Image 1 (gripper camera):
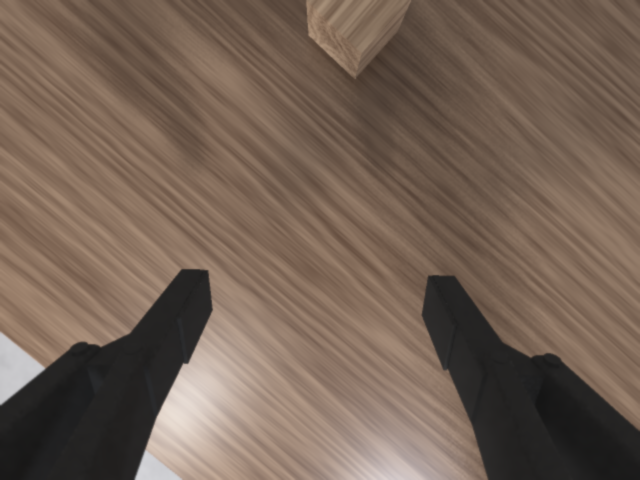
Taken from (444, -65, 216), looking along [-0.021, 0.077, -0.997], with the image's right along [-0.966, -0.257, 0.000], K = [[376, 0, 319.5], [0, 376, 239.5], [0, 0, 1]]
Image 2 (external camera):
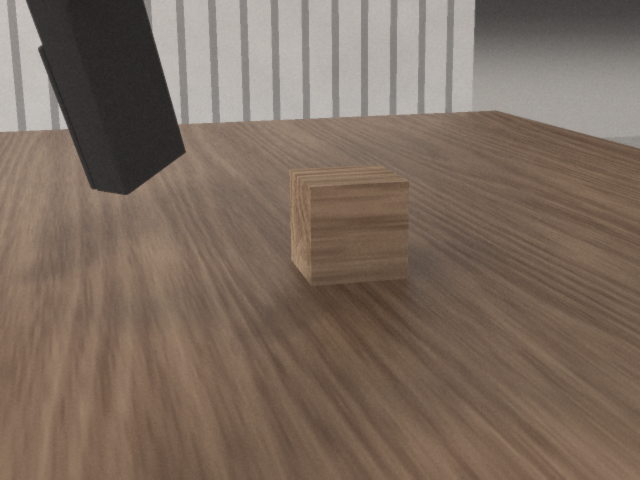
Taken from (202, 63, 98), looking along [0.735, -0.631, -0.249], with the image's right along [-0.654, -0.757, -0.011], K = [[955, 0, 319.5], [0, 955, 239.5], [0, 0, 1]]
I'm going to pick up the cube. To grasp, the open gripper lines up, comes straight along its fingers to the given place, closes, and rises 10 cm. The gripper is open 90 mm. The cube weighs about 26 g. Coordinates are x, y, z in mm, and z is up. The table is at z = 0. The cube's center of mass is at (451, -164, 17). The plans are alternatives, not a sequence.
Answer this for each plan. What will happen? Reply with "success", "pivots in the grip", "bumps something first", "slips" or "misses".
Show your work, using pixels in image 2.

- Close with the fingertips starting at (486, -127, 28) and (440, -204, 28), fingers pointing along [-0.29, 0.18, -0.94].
Open fingertips: (206, 194) and (446, 183)
Their height above the table: 28 mm
Way in: clear.
The fingers overlap it by 9 mm from their tips.
Width at the pads: 35 mm
Once gripped, the pads press on it head-on.
Weight: about 26 g
Center of mass: (347, 222)
The pads can hold that.
Answer: success

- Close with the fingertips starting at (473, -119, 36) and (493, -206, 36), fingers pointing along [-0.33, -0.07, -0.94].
Open fingertips: (206, 181) and (354, 147)
Their height above the table: 36 mm
Way in: clear.
Between the pads: nothing. They close 3 mm short of it.
Answer: misses

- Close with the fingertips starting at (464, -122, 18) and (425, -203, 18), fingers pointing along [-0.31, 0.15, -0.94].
Open fingertips: (230, 235) and (472, 217)
Their height above the table: 18 mm
Way in: clear.
The fingers overlap it by 22 mm from their tips.
Width at the pads: 34 mm
Once gripped, the pads press on it head-on.
Weight: about 26 g
Center of mass: (347, 222)
The pads can hold that.
Answer: success

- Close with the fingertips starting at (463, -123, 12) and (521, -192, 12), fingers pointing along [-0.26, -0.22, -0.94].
Open fingertips: (236, 250) and (285, 197)
Their height above the table: 12 mm
Way in: clear.
Between the pads: nothing. They close 4 mm to the side of it.
Answer: misses

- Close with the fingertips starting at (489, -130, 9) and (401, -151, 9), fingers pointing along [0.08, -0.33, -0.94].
Open fingertips: (211, 241) and (422, 281)
Their height above the table: 9 mm
Way in: clear.
The fingers overlap it by 24 mm from their tips.
They meet a corner or a slope.
That's too steep for friction to hold.
Answer: slips

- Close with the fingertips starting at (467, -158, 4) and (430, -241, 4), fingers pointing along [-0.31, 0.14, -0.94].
Open fingertips: (308, 252) and (524, 232)
Their height above the table: 4 mm
Way in: a finger hits the cube at (289, 171).
Answer: bumps something first

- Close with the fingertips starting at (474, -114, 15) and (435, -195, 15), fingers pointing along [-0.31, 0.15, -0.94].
Open fingertips: (196, 240) and (438, 222)
Their height above the table: 15 mm
Way in: clear.
The fingers overlap it by 25 mm from their tips.
Width at the pads: 34 mm
Once gripped, the pads press on it head-on.
Weight: about 26 g
Center of mass: (347, 222)
The pads can hold that.
Answer: success

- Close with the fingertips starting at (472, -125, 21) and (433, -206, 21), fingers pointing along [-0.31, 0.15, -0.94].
Open fingertips: (224, 220) and (462, 203)
Their height above the table: 21 mm
Way in: clear.
The fingers overlap it by 18 mm from their tips.
Width at the pads: 35 mm
Once gripped, the pads press on it head-on.
Weight: about 26 g
Center of mass: (347, 222)
The pads can hold that.
Answer: success
